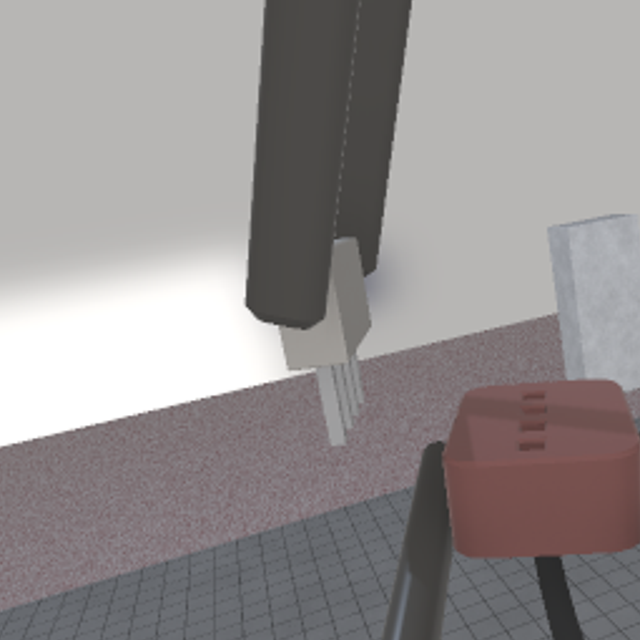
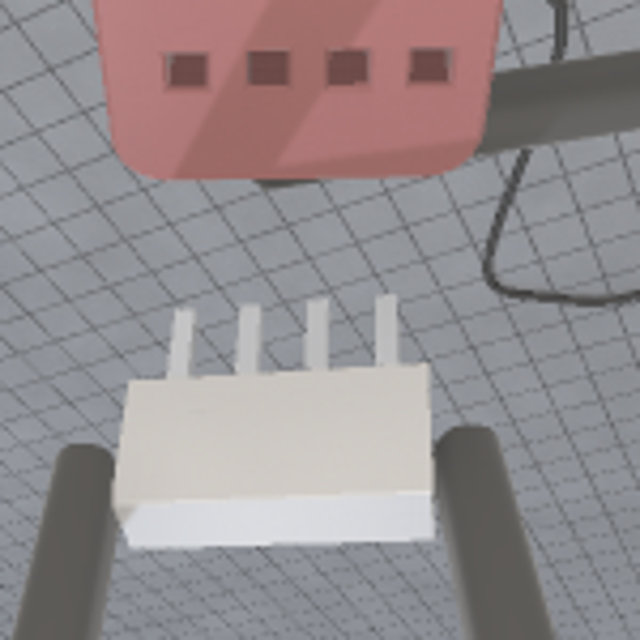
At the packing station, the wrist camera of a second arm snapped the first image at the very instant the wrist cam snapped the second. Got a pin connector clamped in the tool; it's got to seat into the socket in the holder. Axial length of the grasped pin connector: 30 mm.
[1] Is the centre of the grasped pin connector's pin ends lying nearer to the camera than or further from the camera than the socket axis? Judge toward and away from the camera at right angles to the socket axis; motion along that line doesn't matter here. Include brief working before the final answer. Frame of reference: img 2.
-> Img 2: leading end at [285, 309], socket at [308, 70]
Img 1: leading end at [349, 420], socket at [532, 417]
Let g be the gap along the axis, d the offset away from img 2's camera, and s the offset to the right in img 2
s ≈ -2.7 mm
In img 2 it looks 27.1 mm out along the axis: 0.56 g + 0.83 d + 0.02 s = 27.1
In img 1 it looks 1.9 mm out along the axis: 0.94 g + 0.01 d - 0.34 s = 1.9
Solving: g = 0.7 mm, d = 32.2 mm
Answer: further
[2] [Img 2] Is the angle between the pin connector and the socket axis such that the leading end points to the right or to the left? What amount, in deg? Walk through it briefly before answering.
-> Leading end at [285, 309]
30 mm back along its center line: [273, 520]
If it were straight, that would be at [285, 516]
The difference has a component of 11.8 px to the left
At about 9.66 px/mm, that's 11.8 / 9.66 = 1.2 mm
Its back end leans asin(1.2 / 30) = 2° that way, so its leading end points to the right
Answer: 2° right
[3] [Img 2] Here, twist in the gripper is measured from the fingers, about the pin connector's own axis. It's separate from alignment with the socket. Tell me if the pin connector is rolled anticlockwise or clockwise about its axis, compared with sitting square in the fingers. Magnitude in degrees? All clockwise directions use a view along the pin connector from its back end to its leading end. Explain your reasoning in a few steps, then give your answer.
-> Across its leading end, its midline runs from [177, 316] to [396, 301]
Square in the fingers, that would run from [175, 310] to [397, 308]
So it's rolled about 5° anticlockwise
Answer: 5° anticlockwise
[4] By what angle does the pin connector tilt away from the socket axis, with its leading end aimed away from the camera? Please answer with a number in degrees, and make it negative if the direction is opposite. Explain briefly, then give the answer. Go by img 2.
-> Leading end at [285, 309]
30 mm back along its center line: [273, 520]
If it were straight, that would be at [285, 516]
The difference has a component of 4.6 px further from the camera
At about 5.5 px/mm, that's 4.6 / 5.5 = 0.8 mm
Its back end leans asin(0.8 / 30) = 2° that way, so its leading end points nearer to the camera
Answer: -2
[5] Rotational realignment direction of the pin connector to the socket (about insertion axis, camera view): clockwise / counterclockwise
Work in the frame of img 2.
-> clockwise
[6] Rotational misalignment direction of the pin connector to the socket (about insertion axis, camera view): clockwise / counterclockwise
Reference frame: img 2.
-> counterclockwise
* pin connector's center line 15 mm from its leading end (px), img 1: [333, 336]
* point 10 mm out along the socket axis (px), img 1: [528, 360]
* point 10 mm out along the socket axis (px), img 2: [309, 133]
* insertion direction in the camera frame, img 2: [0.04, -0.78, 0.63]
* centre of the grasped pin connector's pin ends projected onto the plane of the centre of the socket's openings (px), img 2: [285, 304]
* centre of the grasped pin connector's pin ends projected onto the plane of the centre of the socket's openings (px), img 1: [350, 424]
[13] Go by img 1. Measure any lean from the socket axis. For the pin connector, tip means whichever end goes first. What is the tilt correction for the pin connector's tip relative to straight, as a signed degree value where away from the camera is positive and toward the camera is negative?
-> +3°
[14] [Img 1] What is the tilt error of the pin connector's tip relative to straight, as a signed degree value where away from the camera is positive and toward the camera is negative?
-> -3°
